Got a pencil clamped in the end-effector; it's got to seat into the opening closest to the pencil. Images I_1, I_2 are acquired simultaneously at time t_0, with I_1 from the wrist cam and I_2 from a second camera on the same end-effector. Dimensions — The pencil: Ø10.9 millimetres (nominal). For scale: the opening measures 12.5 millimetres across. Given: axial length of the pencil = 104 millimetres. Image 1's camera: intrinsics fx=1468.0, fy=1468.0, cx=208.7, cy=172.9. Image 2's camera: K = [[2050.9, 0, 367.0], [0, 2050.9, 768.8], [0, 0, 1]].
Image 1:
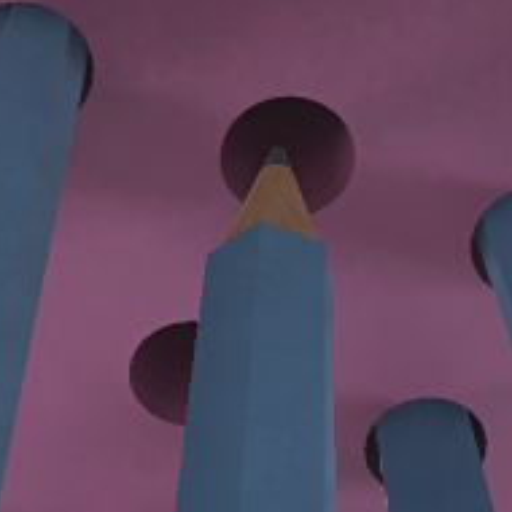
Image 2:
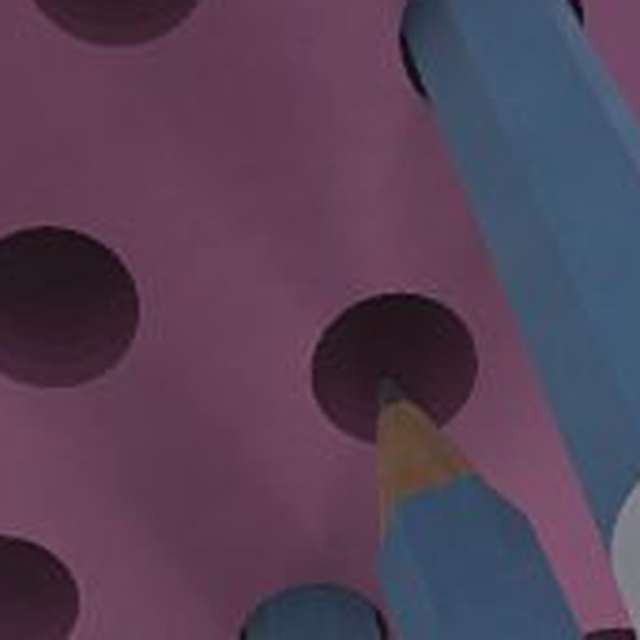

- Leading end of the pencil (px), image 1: (277, 151)
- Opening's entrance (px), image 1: (287, 158)
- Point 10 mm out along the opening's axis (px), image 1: (293, 208)
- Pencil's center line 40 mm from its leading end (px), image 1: (261, 444)
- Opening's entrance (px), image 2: (394, 370)
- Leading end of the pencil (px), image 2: (384, 384)
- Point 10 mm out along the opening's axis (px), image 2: (412, 438)
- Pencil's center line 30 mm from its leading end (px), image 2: (487, 632)
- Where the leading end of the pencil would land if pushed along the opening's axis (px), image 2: (384, 383)
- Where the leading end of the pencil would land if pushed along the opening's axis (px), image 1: (277, 150)

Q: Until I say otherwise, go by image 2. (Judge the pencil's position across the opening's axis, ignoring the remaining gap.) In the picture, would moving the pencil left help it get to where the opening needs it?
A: No

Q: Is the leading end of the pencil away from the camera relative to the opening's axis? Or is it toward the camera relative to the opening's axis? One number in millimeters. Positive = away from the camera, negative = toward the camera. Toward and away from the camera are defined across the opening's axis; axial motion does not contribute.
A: +0.8

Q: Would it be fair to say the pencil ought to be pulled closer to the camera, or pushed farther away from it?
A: pulled

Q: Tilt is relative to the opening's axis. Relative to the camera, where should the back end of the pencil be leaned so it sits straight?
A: Toward the camera

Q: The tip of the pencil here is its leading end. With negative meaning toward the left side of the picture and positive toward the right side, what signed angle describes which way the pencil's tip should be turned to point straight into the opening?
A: +4°

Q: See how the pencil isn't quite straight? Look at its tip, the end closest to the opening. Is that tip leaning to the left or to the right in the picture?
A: Left
